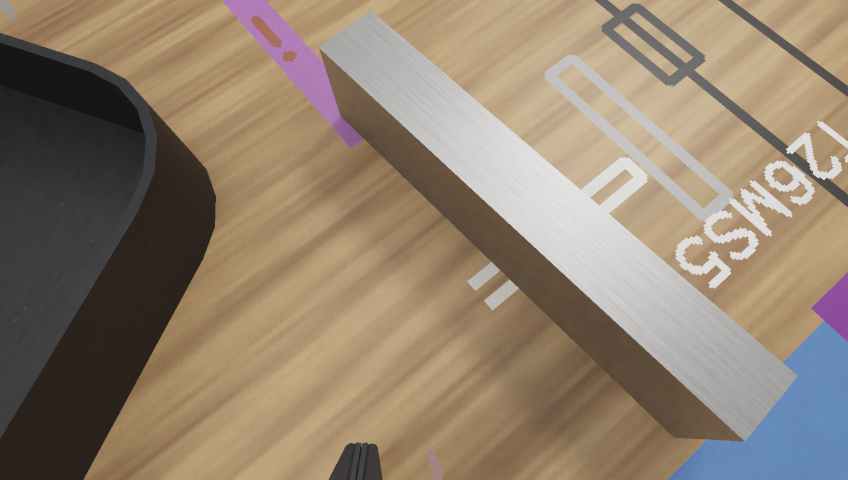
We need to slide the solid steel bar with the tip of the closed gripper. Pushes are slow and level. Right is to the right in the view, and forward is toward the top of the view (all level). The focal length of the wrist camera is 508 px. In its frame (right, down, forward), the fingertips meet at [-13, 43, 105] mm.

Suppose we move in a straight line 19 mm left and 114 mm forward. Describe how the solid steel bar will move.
It slides along with almost no turn.
